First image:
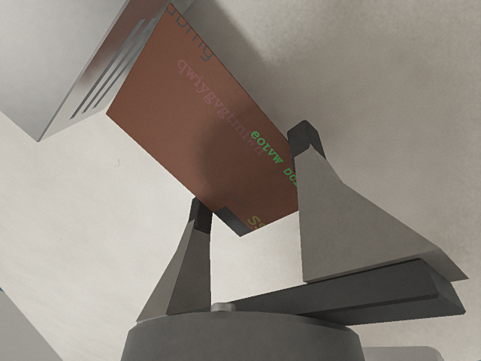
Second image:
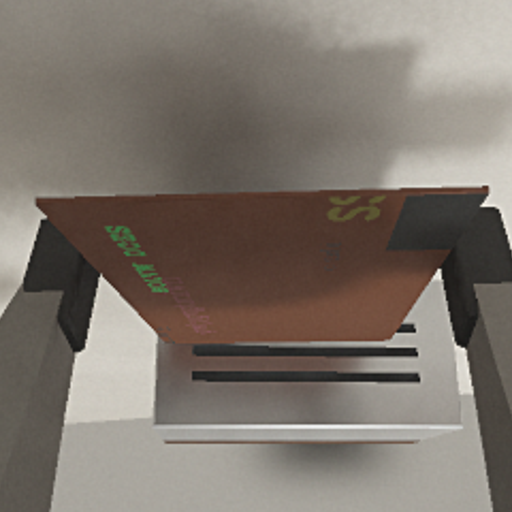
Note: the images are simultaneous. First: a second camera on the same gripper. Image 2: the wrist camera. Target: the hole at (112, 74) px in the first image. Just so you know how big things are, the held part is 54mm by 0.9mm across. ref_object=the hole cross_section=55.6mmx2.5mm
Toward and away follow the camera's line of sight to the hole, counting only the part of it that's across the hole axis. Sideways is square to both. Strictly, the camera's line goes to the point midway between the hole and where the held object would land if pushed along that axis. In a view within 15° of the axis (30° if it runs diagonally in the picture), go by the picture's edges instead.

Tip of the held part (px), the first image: (132, 67)
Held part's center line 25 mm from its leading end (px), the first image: (182, 119)
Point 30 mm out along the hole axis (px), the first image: (169, 137)
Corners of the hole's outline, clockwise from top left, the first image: (152, 18), (156, 18), (85, 112), (80, 114)
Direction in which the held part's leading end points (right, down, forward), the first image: [-0.68, -0.69, -0.27]
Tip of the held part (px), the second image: (277, 340)
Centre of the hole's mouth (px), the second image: (306, 351)
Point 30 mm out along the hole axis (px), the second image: (324, 320)
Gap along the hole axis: 0.32 cm
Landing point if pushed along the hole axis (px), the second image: (276, 343)
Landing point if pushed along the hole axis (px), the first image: (125, 60)

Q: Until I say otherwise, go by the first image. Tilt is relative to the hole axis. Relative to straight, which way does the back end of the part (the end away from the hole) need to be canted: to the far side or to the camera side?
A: Far side

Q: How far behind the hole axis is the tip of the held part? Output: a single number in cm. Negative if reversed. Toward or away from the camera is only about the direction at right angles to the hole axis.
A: -0.32

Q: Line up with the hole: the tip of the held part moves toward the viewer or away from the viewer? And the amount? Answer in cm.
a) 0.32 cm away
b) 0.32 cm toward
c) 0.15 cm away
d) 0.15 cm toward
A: a

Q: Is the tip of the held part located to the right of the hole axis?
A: Yes

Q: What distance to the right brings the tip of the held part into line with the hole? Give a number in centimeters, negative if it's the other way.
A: -0.69

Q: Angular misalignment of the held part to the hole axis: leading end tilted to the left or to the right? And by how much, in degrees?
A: 4.1 deg left

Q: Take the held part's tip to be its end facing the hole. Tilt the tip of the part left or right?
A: Right

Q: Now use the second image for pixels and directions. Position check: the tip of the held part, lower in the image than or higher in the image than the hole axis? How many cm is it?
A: 0.19 cm higher
